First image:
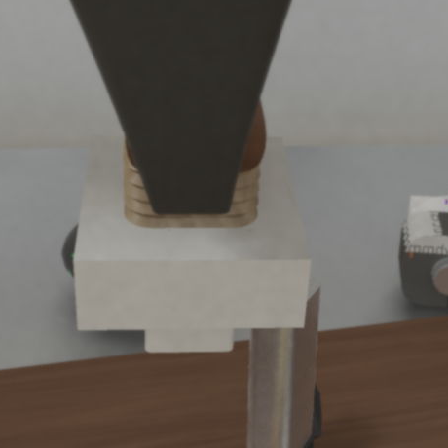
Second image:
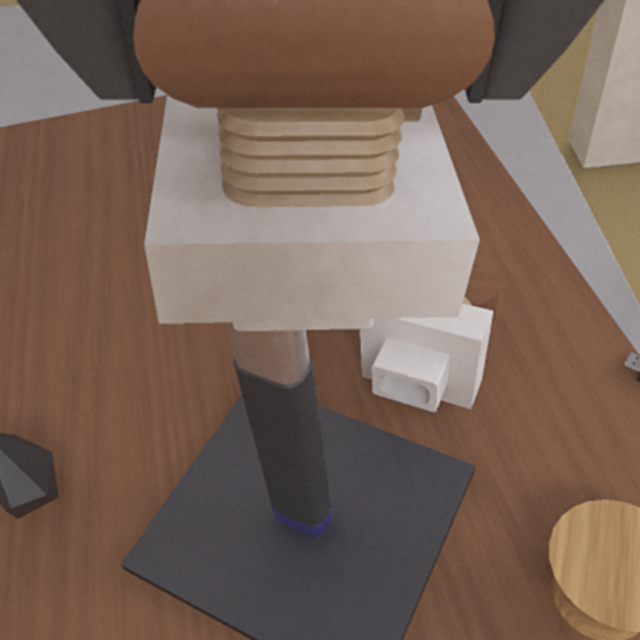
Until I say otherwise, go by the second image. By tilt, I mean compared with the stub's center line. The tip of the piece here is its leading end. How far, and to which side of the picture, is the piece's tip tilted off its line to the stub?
7° to the left
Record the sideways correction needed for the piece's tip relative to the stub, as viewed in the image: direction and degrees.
Right, 7°
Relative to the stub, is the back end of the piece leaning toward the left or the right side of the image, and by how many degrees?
Toward the right side, 7 degrees
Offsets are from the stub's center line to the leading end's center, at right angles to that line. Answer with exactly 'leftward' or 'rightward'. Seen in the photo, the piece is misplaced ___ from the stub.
rightward
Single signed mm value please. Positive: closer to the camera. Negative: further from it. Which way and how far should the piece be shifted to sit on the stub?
-24.7
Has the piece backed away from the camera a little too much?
No
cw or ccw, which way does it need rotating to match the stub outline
cw
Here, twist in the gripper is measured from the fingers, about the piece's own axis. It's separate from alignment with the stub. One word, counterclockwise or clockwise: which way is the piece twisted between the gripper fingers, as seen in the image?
counterclockwise
